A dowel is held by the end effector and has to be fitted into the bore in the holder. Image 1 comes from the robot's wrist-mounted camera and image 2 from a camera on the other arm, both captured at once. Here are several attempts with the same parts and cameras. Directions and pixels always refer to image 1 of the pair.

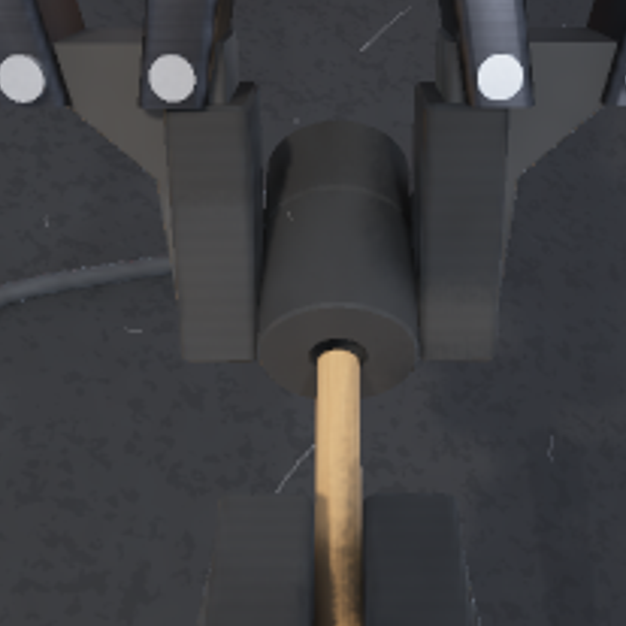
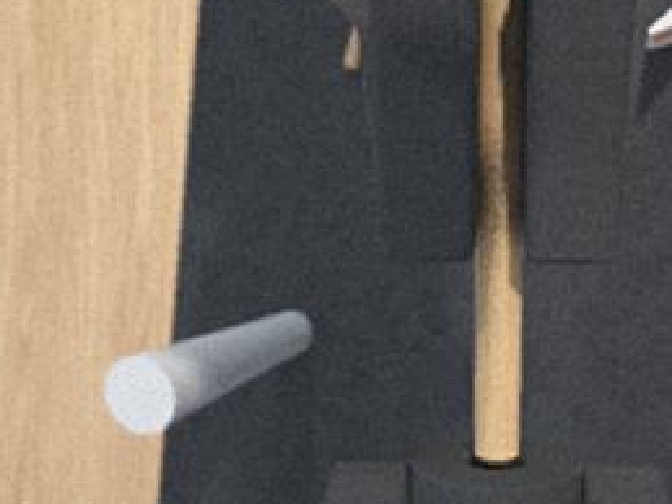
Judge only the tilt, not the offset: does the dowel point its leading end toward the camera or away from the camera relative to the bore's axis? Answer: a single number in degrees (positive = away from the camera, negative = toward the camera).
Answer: 0

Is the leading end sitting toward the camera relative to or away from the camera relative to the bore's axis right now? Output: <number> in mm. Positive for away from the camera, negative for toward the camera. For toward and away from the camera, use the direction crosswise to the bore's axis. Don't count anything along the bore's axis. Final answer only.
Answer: 0

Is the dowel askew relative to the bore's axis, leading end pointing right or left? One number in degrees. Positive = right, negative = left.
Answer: 0
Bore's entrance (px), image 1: x=338, y=357
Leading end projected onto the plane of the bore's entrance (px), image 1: x=338, y=357
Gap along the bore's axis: 0 mm

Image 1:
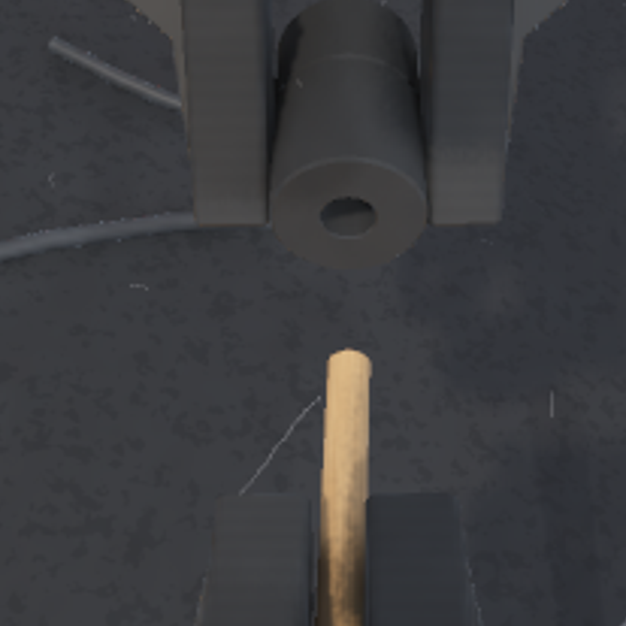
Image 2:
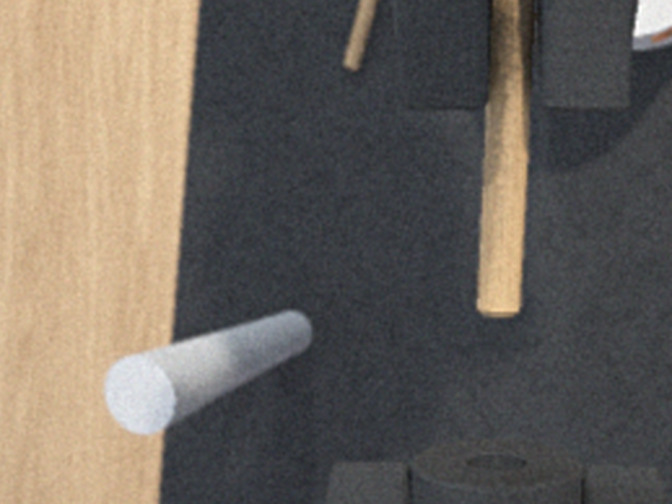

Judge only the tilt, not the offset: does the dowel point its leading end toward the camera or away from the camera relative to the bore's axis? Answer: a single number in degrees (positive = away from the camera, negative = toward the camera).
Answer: 0

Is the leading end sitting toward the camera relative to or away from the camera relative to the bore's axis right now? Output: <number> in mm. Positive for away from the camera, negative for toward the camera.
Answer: +7

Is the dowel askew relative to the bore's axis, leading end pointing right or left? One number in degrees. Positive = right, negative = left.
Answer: +2
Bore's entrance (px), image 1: x=348, y=218
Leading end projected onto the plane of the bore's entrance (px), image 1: x=348, y=260
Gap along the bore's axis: 15 mm

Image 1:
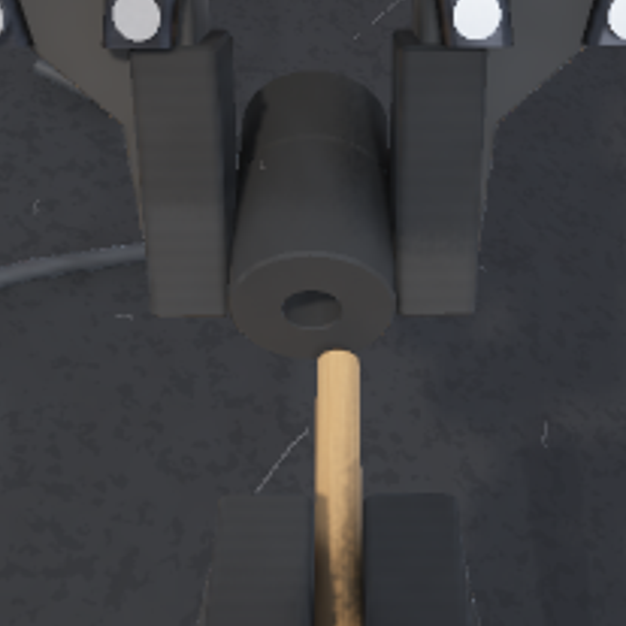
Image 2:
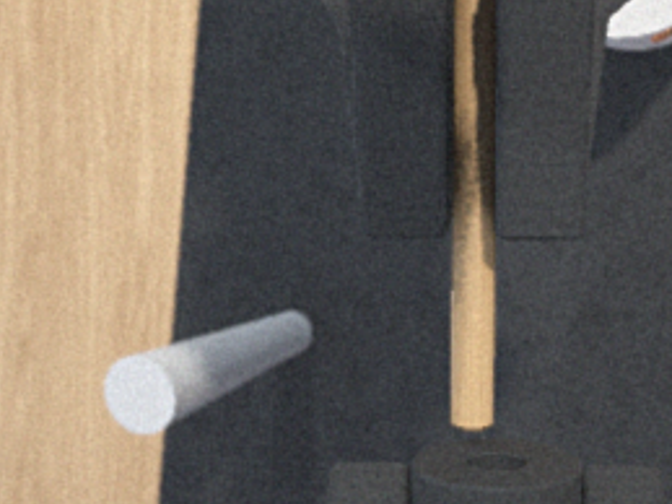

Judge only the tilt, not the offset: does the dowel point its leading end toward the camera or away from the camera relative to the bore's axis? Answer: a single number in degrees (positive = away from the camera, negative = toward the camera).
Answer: 0

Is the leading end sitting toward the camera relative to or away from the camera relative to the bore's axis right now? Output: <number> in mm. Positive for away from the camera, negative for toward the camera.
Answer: +6

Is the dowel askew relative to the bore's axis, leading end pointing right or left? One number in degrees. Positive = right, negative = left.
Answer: 0
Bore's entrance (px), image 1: x=312, y=310
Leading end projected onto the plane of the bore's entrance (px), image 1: x=338, y=344
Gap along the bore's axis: 2 mm

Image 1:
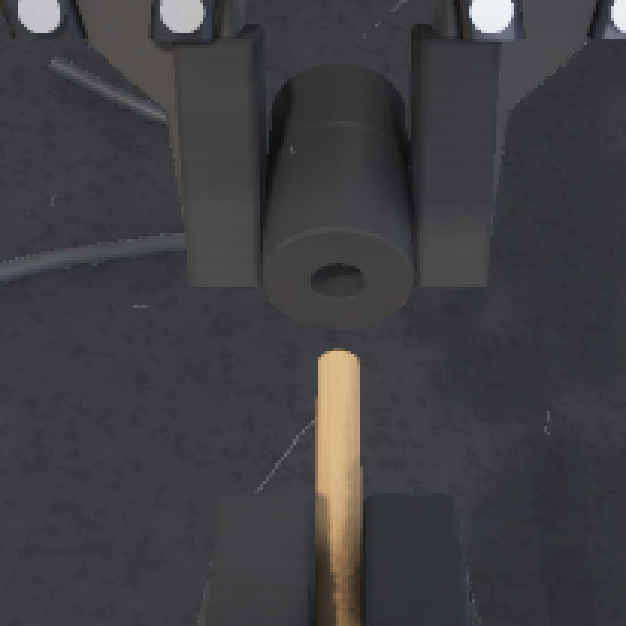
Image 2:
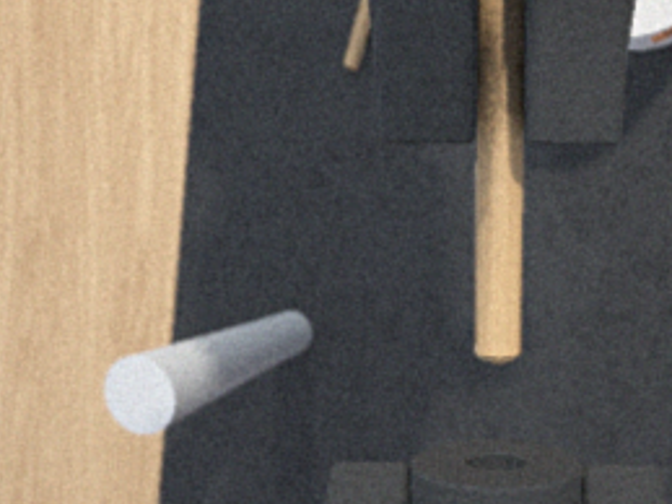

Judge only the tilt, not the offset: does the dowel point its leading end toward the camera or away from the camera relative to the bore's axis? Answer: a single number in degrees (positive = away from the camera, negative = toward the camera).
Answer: 0

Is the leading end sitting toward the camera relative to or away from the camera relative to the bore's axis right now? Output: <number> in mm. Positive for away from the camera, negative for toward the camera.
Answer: 0

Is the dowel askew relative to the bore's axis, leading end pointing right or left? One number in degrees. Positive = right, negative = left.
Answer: 0
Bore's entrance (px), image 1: x=338, y=283
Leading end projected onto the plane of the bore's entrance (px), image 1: x=338, y=283
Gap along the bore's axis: 11 mm
